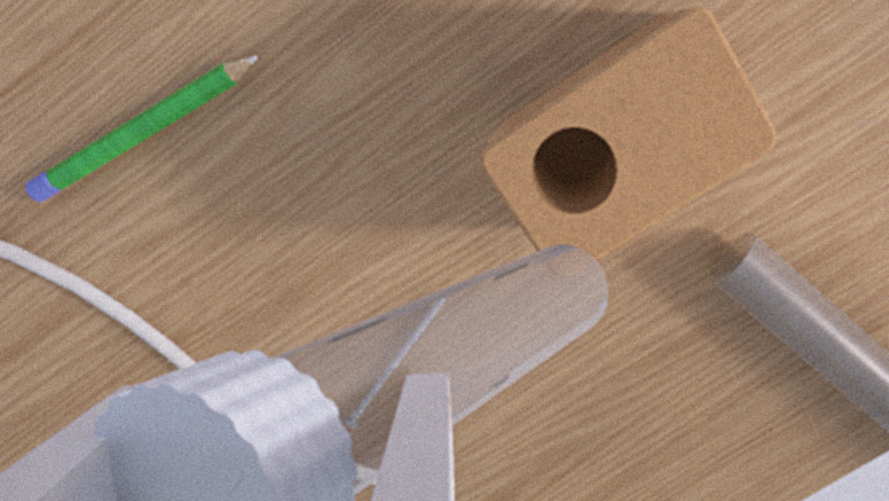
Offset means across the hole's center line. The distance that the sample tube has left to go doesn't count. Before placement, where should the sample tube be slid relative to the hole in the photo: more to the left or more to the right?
It should be slid more to the right.
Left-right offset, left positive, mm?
2 mm
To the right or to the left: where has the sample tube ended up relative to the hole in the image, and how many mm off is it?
To the left, 2 mm
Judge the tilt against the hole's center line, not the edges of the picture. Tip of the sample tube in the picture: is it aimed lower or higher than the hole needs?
lower
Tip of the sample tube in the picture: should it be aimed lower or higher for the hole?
higher
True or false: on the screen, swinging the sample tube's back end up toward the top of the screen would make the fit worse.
True
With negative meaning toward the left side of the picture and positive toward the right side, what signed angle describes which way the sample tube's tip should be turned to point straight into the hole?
-20°
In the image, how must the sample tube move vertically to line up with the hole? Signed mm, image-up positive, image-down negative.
+21 mm
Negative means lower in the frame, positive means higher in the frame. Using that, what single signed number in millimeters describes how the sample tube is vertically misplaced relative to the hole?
-21 mm
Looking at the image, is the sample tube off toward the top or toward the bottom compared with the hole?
It's off toward the bottom of the image.
